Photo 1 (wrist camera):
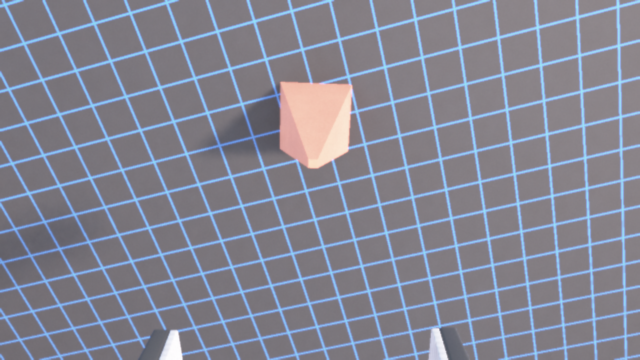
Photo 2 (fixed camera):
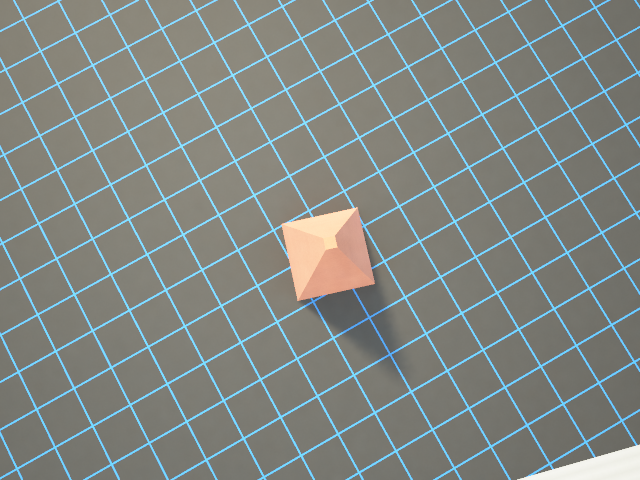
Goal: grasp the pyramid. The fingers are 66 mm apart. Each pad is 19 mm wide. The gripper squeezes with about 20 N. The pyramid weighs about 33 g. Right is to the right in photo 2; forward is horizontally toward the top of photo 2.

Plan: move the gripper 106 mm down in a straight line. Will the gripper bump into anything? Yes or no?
No
